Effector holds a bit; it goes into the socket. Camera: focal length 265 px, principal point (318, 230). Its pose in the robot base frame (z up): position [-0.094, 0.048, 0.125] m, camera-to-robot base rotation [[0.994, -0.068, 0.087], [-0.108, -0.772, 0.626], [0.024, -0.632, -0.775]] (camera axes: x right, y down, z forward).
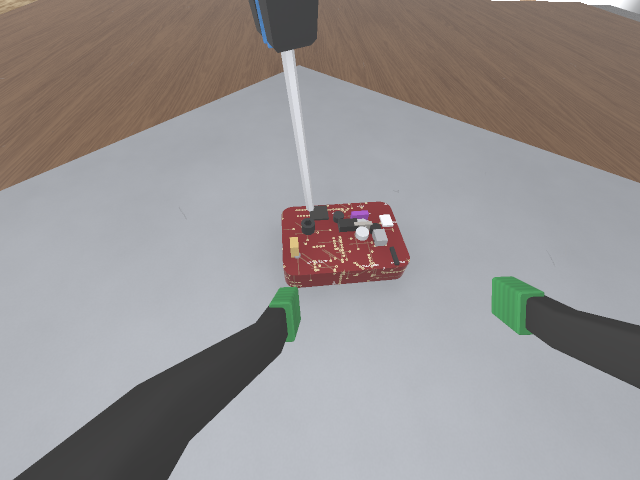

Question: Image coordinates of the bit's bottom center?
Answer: (310, 208)
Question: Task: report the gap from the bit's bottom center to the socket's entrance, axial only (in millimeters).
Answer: 11
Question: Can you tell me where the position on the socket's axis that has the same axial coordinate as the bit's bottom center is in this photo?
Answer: (307, 208)
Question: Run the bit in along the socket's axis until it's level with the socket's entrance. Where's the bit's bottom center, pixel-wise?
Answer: (310, 223)
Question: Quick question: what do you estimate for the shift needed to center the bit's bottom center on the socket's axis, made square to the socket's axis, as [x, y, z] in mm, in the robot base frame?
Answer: [-1.2, 0.4, 0.0]
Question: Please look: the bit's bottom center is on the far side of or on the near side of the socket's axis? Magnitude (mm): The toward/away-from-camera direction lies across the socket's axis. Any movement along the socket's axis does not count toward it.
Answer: 0 mm
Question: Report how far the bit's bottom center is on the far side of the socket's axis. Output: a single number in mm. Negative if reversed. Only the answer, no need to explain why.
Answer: 0
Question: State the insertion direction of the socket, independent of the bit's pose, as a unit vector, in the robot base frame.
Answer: [0.00, 0.00, -1.00]
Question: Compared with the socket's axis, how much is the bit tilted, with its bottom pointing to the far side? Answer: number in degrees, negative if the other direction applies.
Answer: 0.7
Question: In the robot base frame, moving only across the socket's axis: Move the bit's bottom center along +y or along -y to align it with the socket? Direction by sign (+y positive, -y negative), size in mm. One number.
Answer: 0
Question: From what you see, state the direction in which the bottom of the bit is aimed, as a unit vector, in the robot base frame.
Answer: [0.10, 0.00, -0.99]
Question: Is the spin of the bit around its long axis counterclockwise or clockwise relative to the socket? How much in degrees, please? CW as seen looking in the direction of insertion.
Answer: Hard to tell from this view: somewhere between 12.0° clockwise and 29.0° counterclockwise. I'd look again from closer, or from another side.
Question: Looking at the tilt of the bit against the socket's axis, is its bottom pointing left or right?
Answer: right
